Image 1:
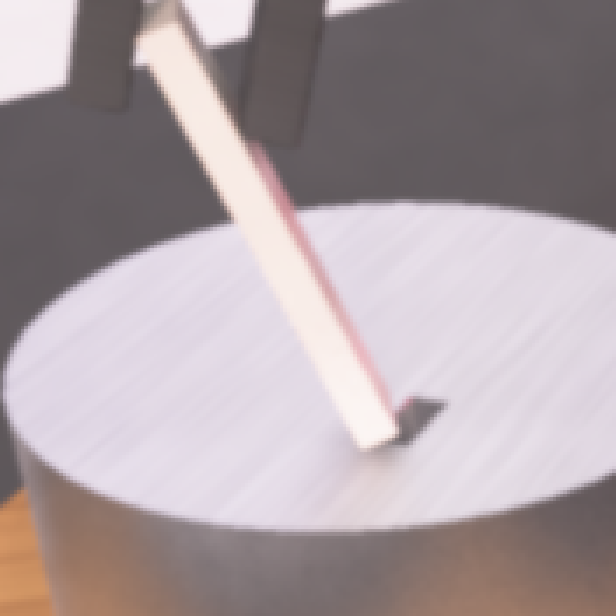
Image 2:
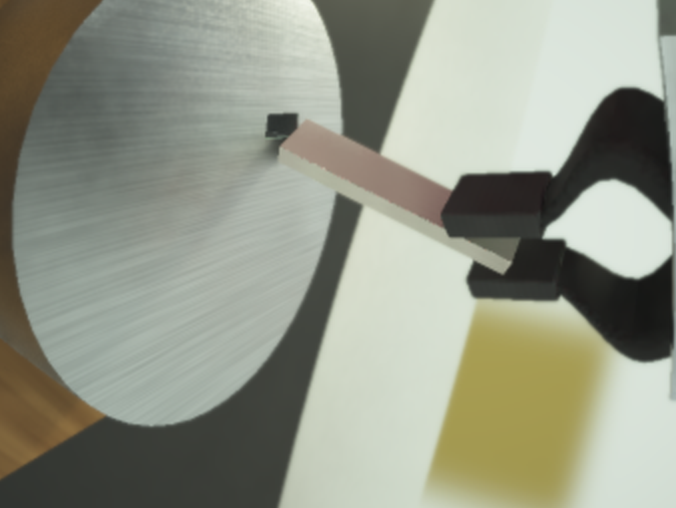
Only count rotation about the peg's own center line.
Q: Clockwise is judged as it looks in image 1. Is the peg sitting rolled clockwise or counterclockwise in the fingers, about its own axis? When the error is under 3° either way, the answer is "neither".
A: neither
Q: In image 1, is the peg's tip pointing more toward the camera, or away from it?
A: away
